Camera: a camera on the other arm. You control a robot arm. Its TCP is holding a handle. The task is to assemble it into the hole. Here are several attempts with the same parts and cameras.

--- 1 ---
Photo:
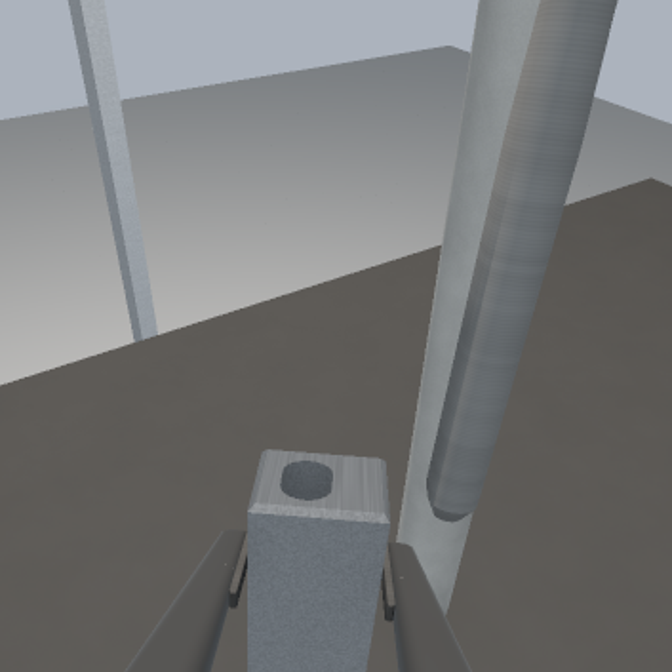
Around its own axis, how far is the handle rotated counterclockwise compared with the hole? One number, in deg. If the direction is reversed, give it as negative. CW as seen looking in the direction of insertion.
-2
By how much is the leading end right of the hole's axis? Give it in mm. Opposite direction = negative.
29.9
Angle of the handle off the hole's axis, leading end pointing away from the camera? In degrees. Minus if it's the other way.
0
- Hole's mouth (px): (307, 479)
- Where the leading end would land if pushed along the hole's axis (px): (444, 519)

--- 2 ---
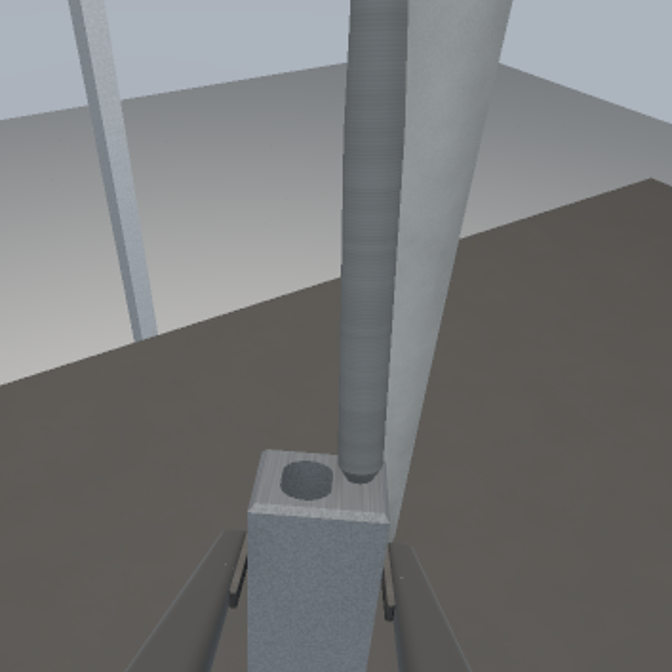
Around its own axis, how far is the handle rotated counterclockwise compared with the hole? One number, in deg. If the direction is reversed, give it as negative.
0
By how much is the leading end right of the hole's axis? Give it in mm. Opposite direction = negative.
11.4
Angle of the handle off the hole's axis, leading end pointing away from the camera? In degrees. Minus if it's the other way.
0
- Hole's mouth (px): (307, 479)
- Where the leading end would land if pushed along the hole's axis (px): (359, 478)

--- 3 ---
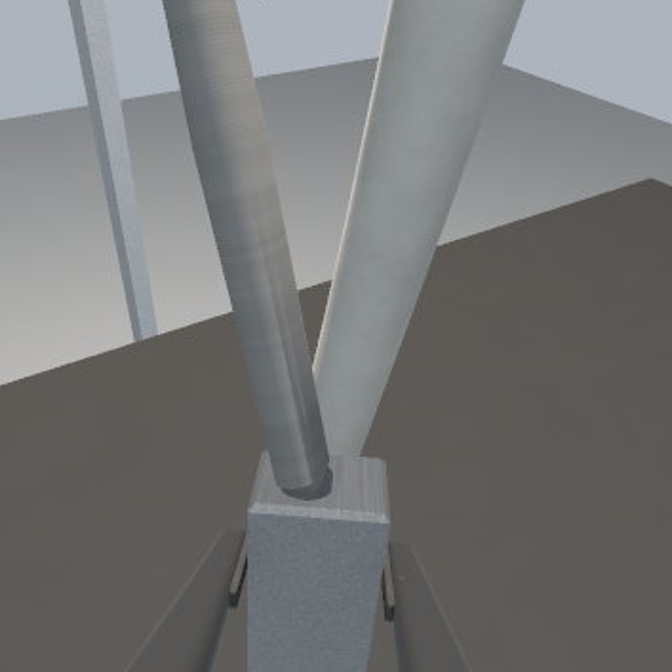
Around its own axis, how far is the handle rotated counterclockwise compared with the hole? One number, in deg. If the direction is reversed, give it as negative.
-15
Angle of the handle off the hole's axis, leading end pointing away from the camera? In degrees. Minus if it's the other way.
-2
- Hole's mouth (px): (307, 479)
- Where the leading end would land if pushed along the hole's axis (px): (306, 490)

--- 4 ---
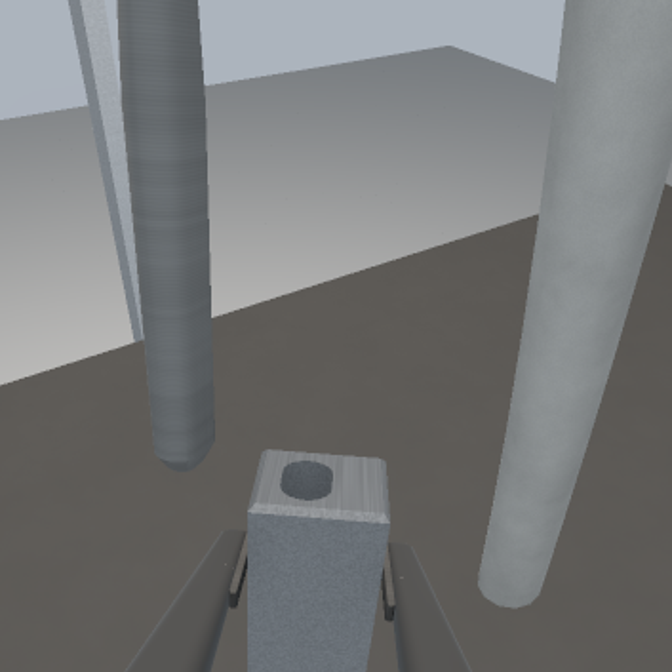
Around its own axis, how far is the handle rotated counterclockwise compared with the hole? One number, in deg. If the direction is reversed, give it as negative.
-19
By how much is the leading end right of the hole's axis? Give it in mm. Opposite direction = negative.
-26.1
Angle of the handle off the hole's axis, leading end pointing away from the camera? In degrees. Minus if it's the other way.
0
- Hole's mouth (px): (307, 479)
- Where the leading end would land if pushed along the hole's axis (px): (187, 475)
